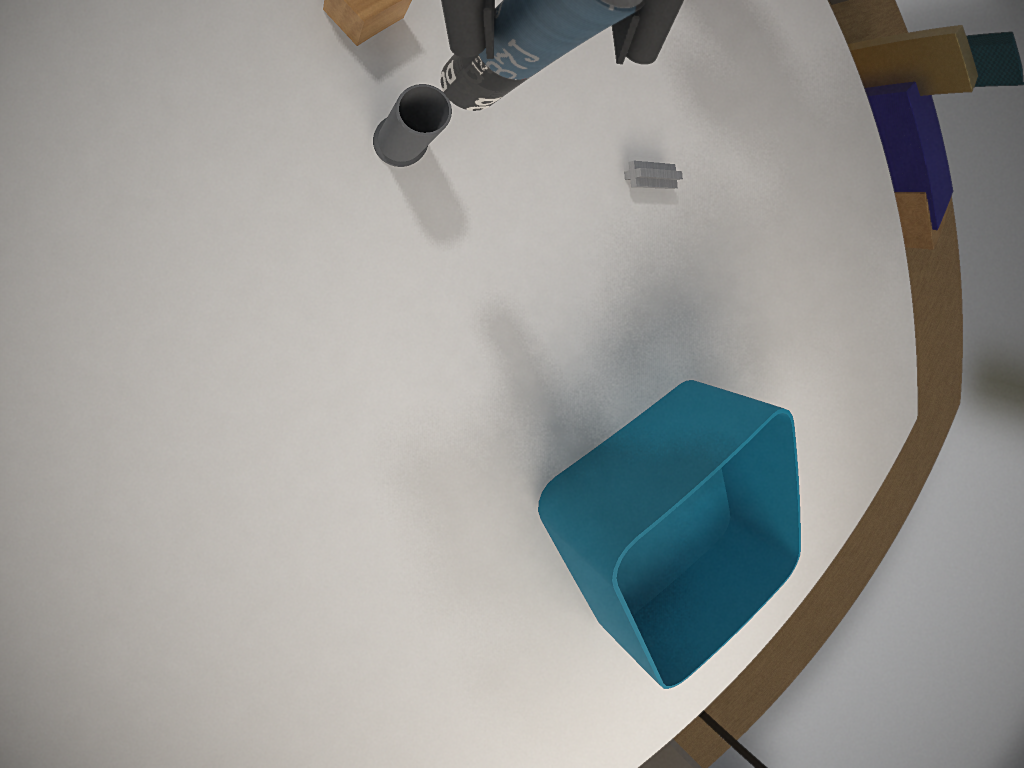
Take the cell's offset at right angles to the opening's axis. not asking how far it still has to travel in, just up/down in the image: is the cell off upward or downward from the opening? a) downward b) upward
a
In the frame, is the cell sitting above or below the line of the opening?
Below
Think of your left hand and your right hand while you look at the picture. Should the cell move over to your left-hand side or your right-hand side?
It should move over to the left-hand side.
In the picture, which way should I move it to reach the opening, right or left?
left
